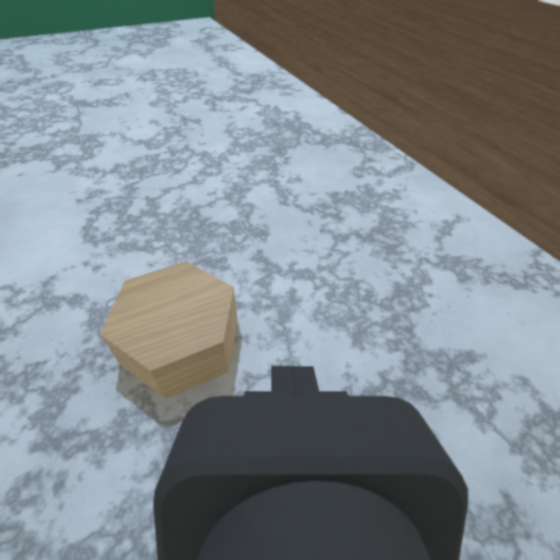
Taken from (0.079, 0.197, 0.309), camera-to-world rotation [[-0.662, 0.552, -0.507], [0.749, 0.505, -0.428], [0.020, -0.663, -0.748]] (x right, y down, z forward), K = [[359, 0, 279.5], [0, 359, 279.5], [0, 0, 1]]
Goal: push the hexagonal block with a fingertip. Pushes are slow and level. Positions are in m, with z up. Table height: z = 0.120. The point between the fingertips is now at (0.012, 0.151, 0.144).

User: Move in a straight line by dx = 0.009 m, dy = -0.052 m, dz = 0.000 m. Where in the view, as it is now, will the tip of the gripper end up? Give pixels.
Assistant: (208, 331)

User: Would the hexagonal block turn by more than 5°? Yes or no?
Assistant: No

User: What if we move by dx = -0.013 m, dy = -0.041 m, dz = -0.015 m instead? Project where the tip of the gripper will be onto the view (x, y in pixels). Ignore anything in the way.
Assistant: (252, 333)

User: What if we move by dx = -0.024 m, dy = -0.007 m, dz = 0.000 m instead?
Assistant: (311, 341)

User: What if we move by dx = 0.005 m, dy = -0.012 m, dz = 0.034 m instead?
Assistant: (267, 334)
